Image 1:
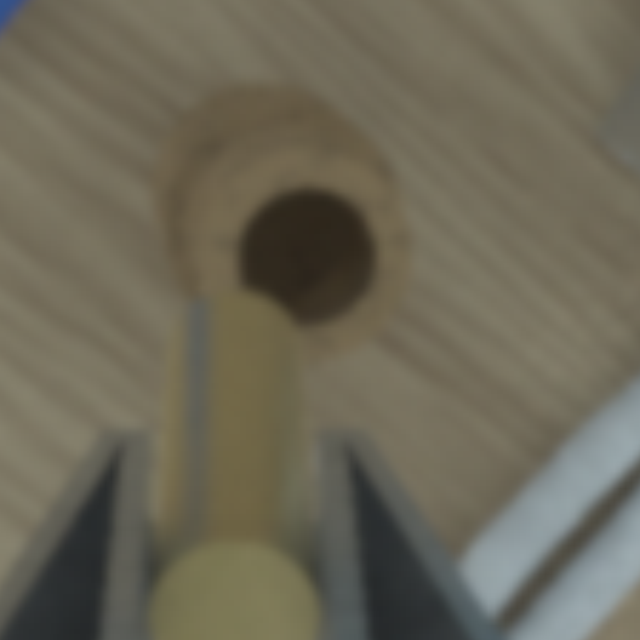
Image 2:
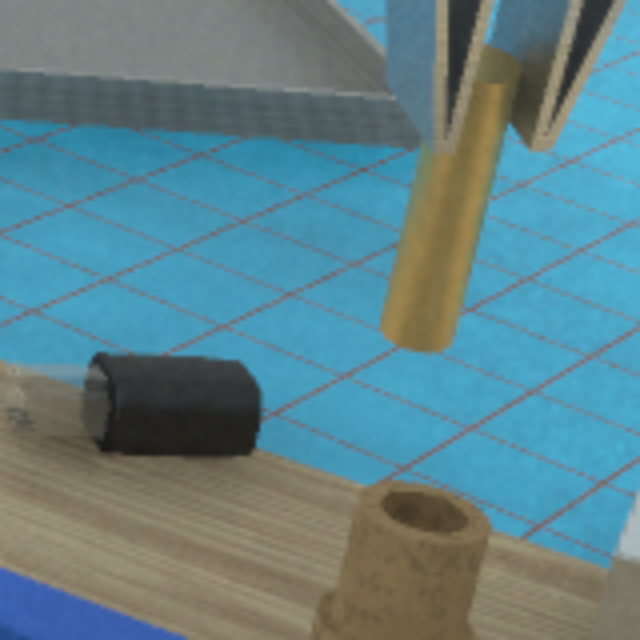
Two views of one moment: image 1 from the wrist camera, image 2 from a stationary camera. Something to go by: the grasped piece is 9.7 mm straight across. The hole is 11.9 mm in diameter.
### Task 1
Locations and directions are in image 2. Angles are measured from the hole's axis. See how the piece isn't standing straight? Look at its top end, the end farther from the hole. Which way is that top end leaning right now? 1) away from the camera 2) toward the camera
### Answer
2
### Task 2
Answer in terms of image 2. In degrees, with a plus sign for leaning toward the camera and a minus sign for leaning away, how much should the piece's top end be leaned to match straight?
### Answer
-11.4°
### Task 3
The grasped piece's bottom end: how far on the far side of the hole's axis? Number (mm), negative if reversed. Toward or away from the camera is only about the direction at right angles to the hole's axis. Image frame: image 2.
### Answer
-6.0
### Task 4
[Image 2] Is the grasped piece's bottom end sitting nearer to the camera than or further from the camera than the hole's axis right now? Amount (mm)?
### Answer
nearer, 6.0 mm
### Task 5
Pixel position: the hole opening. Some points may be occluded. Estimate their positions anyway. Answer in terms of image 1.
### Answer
(307, 257)
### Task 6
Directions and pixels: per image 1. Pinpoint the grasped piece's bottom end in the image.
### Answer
(234, 353)
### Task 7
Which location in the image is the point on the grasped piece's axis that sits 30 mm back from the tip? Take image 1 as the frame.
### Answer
(234, 540)
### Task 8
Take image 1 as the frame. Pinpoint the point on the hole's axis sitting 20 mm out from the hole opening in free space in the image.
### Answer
(337, 302)
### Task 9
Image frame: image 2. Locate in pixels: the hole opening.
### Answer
(424, 512)
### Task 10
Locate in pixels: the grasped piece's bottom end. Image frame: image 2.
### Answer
(416, 330)
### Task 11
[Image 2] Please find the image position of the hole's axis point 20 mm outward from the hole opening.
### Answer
(457, 376)
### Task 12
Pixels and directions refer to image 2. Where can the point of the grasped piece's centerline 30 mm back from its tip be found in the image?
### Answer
(465, 131)
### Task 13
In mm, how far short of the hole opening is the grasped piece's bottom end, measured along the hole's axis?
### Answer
27.2 mm
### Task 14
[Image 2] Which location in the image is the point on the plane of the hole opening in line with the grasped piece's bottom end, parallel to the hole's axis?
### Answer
(372, 518)
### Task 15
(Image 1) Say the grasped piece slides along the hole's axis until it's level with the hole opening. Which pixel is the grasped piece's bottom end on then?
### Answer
(206, 286)
